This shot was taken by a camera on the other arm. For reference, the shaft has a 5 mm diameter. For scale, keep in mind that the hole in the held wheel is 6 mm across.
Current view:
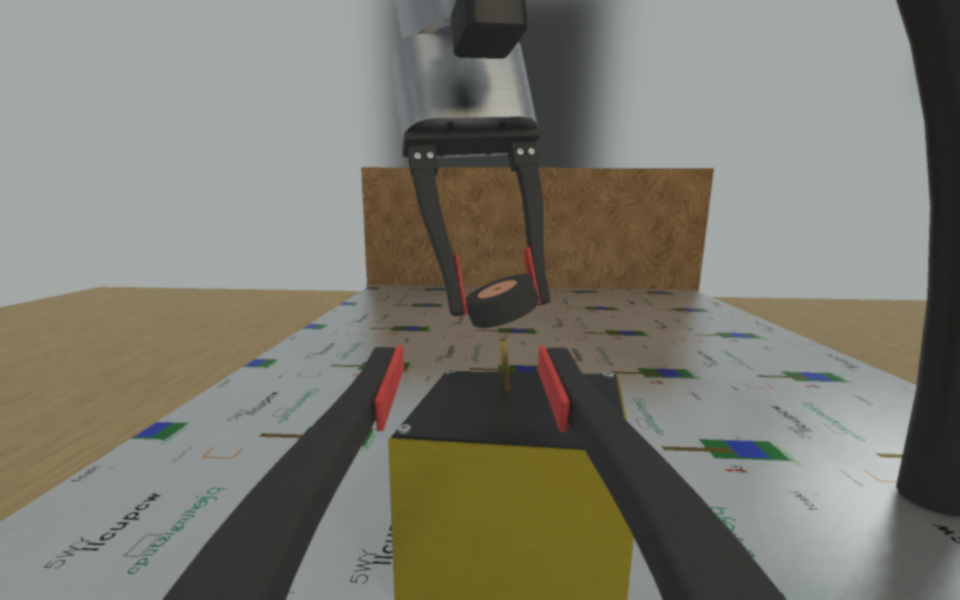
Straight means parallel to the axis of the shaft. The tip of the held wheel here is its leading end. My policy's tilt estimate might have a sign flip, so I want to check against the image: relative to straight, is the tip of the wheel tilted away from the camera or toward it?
The tip is tilted away from the camera.
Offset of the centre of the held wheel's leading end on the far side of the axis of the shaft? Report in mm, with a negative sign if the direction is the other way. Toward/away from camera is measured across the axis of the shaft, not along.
3.3
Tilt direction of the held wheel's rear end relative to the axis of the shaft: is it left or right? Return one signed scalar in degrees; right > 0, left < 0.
-16.8
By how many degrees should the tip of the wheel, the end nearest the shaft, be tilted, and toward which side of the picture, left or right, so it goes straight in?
16.8° to the left
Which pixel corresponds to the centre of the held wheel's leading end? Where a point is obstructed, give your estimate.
[505, 311]
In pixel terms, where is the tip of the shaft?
[503, 339]
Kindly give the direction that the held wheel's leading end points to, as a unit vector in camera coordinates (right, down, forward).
[0.36, 0.89, 0.27]
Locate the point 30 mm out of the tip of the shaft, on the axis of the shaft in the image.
[500, 292]
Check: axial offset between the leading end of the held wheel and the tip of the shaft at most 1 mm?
no
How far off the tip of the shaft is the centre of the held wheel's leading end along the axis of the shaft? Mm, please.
16.9 mm
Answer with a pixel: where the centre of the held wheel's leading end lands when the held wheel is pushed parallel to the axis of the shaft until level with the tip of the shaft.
[507, 338]
